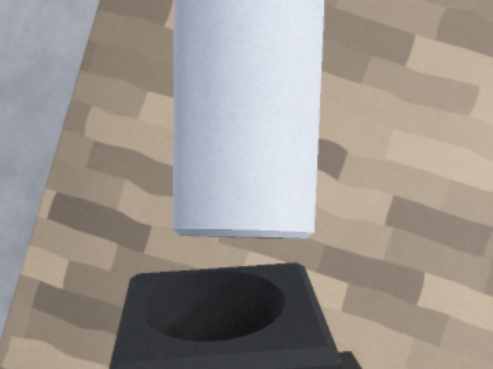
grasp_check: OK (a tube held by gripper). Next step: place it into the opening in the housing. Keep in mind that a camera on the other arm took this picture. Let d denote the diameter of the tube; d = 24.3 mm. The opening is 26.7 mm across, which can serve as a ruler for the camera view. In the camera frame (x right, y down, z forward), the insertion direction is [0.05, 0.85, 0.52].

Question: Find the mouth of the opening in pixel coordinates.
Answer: x=213, y=302
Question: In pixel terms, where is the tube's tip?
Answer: x=243, y=237
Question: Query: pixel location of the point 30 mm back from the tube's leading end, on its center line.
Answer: x=247, y=53
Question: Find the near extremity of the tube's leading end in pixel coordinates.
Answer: x=248, y=236
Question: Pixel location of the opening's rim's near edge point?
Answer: x=214, y=341
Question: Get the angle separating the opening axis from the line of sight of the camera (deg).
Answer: 61 degrees
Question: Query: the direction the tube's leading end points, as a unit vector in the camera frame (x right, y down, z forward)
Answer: [-0.02, 0.99, 0.15]
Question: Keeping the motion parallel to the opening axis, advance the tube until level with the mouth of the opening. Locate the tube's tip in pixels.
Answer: x=246, y=302
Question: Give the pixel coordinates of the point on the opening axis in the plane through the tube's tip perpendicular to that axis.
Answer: x=208, y=237
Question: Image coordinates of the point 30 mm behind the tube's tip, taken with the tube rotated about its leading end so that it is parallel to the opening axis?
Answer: x=234, y=43
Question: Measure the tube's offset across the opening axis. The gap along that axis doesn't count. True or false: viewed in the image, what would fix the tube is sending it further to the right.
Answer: False
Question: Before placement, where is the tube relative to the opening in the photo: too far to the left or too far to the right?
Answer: It's too far to the right.
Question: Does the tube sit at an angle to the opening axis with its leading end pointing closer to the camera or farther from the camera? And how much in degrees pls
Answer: Closer, 23 degrees
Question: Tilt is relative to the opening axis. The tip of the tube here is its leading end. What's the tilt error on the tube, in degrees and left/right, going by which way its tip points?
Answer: 5° left
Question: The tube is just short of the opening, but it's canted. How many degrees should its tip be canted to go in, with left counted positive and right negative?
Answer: -5°
